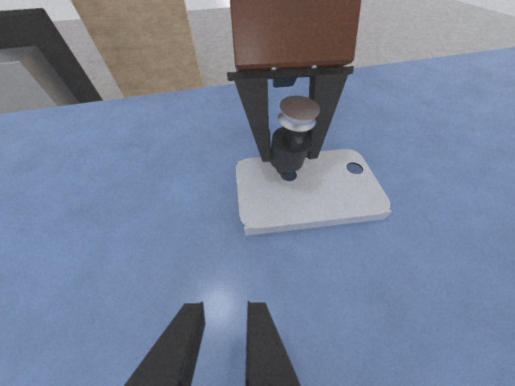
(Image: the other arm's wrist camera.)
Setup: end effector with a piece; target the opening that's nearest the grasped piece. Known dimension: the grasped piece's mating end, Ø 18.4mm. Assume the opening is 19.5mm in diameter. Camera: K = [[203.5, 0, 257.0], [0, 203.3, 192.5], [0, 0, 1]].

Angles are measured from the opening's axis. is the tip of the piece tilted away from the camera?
yes
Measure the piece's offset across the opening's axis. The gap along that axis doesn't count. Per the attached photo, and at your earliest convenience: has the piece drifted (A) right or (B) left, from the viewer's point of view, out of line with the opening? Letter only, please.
B
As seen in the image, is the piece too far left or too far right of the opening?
Too far left
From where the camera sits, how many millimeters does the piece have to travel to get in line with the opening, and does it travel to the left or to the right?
7 mm, to the right
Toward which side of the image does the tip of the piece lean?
Left
